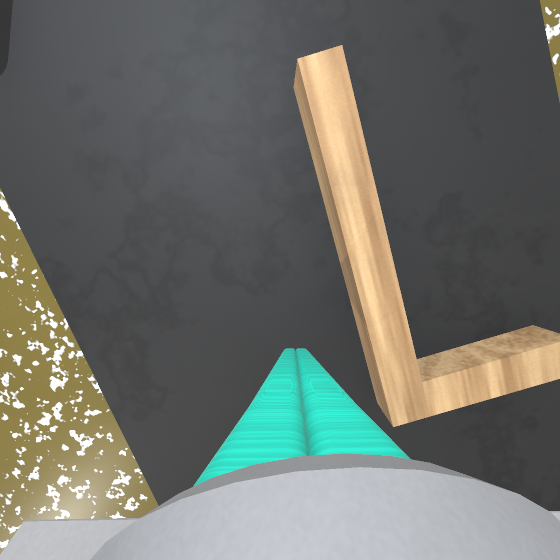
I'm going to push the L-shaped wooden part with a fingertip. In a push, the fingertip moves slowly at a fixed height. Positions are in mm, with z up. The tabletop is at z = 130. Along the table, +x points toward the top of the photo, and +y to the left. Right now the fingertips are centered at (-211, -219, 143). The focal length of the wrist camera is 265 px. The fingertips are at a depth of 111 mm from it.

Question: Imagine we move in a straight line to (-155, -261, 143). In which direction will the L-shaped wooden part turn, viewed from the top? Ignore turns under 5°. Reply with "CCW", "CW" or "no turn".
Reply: CW
